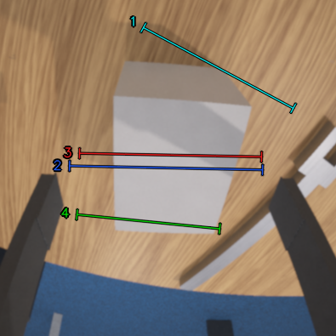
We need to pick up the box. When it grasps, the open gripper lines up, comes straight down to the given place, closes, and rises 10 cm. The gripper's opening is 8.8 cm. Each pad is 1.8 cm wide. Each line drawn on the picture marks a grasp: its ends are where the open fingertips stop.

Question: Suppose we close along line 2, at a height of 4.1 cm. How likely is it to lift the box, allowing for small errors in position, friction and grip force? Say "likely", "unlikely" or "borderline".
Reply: likely
